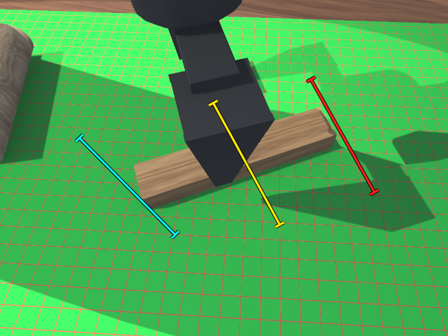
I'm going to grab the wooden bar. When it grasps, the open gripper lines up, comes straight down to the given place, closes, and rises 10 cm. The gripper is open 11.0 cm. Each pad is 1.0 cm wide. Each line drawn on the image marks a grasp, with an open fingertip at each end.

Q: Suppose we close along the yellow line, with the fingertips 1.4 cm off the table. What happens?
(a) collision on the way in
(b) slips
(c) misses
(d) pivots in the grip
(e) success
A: e
